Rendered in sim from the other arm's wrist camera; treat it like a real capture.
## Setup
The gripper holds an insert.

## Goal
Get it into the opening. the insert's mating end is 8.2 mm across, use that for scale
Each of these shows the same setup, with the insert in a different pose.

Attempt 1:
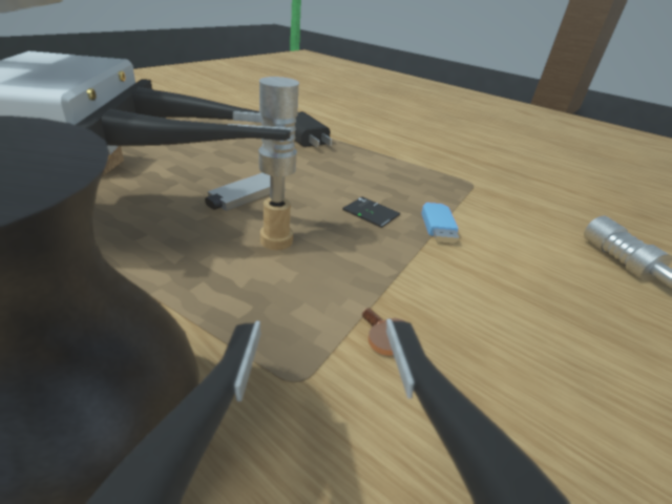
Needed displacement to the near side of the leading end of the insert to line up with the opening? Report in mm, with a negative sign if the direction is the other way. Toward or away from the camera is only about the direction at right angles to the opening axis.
+0.1

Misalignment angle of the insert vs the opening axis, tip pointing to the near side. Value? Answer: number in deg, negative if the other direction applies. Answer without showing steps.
0

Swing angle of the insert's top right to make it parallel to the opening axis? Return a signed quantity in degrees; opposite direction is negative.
0
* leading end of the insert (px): [277, 198]

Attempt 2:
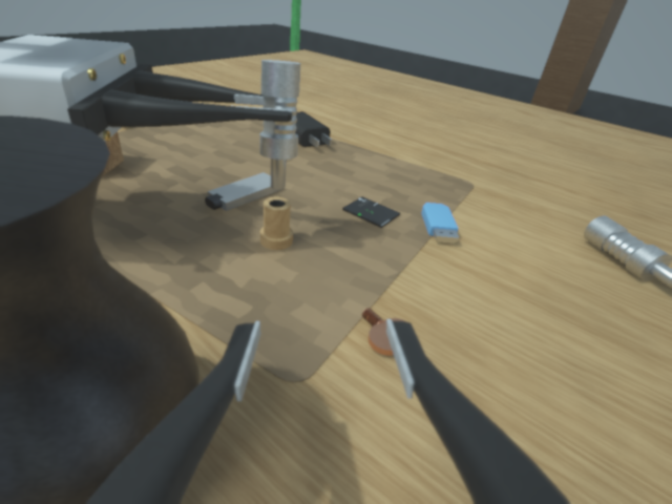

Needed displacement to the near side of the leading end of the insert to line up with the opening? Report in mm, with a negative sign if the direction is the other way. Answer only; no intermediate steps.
-1.4

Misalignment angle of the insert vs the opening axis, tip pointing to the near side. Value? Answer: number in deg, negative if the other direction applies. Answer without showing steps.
+8

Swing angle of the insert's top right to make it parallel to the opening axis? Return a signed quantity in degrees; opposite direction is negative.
-1
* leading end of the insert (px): [277, 187]

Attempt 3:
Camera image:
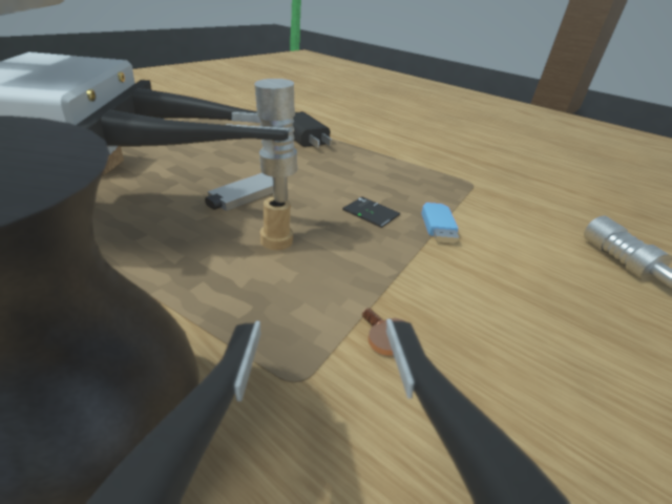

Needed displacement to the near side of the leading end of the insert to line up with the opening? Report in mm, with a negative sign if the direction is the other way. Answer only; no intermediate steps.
+1.7

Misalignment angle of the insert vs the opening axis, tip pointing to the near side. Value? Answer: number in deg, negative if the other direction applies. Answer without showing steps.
0

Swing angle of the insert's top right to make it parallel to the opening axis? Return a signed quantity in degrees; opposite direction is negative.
+4
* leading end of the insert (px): [281, 199]

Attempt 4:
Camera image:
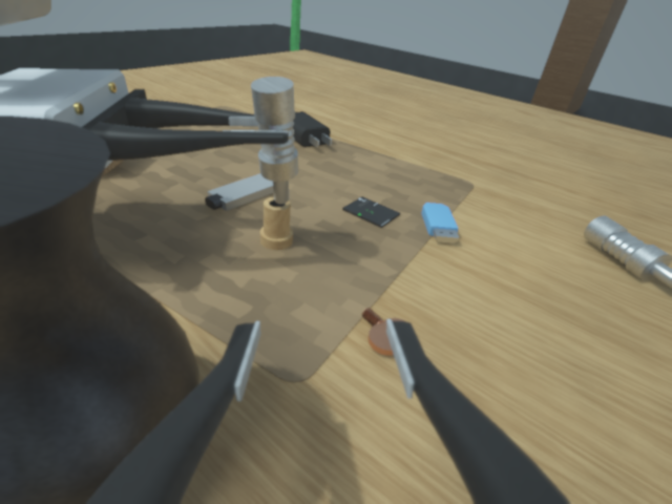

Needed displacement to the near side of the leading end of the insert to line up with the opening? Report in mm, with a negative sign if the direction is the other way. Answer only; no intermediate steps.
-5.5

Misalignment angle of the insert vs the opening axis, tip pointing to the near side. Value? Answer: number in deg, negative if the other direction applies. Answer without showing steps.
-8

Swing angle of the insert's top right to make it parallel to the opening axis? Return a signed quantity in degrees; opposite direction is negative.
+5
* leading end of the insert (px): [282, 199]

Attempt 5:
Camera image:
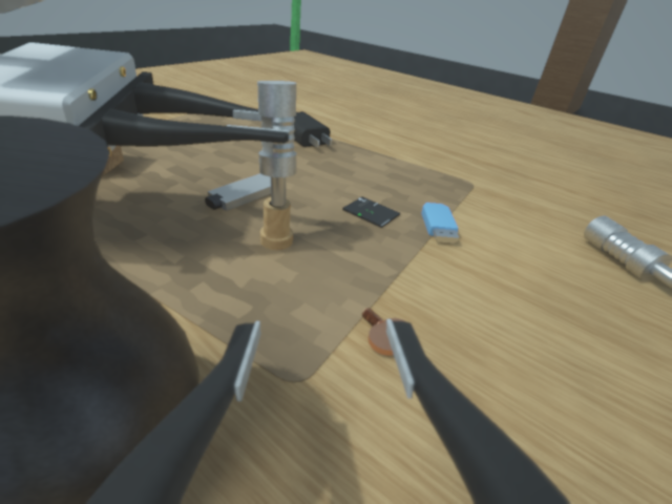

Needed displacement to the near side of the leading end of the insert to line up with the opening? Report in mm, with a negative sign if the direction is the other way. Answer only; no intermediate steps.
-4.6

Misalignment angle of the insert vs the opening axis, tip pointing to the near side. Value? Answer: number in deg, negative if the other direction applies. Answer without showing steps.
+8

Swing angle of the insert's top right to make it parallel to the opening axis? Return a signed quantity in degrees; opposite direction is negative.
+2
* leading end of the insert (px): [278, 204]

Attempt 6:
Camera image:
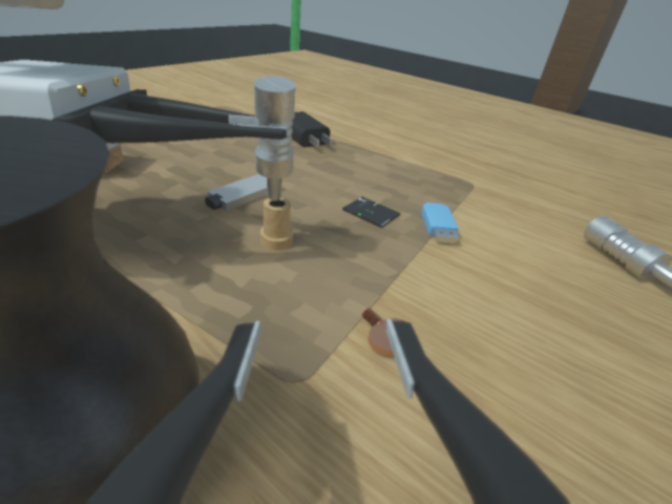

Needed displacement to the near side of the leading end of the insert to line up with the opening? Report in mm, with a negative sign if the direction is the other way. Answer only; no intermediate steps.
-0.1

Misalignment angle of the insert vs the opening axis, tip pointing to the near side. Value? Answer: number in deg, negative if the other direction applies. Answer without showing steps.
-7

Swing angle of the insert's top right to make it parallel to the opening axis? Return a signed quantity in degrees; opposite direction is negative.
0
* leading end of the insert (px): [274, 196]

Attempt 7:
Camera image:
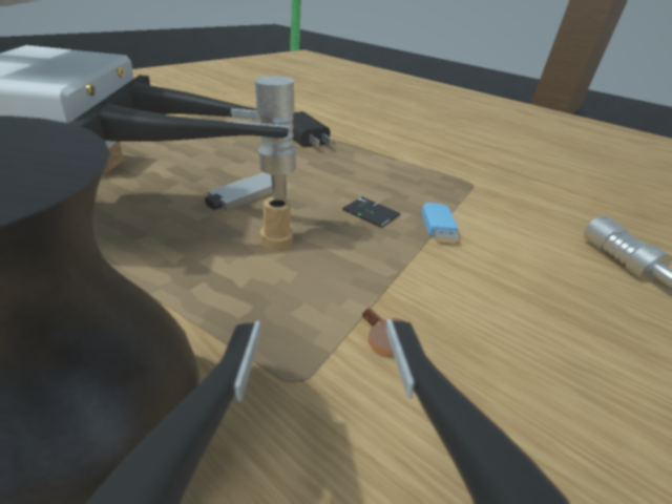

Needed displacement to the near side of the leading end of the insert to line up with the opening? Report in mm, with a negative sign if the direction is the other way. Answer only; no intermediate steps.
+2.3

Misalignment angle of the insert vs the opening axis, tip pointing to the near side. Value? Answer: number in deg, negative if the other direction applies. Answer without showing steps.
0

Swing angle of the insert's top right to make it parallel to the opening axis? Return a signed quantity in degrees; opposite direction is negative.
+3
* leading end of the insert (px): [279, 197]

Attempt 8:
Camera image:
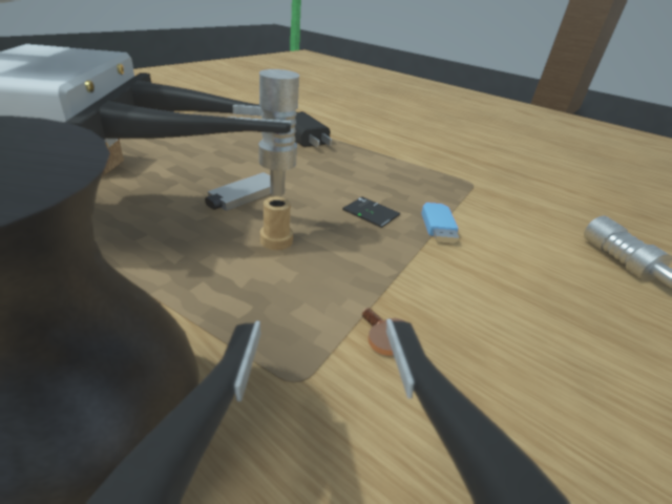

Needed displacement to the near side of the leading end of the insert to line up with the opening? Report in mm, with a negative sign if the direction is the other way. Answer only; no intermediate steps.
0.0

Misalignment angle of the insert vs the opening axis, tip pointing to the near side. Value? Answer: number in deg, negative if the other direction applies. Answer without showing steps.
0

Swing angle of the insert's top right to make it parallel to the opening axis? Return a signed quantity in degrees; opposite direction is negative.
0
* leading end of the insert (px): [277, 193]
